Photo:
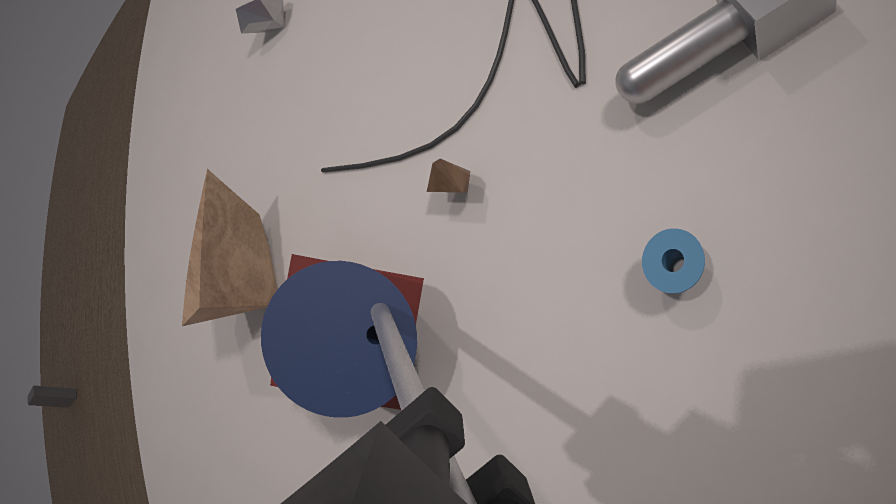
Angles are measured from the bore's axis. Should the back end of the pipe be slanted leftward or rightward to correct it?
It should be slanted leftward.

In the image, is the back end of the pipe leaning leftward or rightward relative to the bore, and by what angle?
Rightward, 8°

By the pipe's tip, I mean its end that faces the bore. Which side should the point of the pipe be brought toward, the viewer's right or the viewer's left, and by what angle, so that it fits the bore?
The viewer's right, 8°

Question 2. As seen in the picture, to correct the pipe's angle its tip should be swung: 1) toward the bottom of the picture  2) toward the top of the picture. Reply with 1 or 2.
1

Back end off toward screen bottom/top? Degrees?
Toward screen bottom, 17°

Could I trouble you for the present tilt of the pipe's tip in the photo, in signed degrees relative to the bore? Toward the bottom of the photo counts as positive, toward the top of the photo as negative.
-17°

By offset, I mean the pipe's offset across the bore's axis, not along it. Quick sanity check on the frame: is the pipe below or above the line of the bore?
Above

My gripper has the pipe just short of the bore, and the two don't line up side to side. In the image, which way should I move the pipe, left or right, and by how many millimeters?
Left, 1.5 mm

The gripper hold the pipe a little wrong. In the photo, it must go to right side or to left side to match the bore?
Left side

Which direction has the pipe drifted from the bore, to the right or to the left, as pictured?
It has drifted to the right.
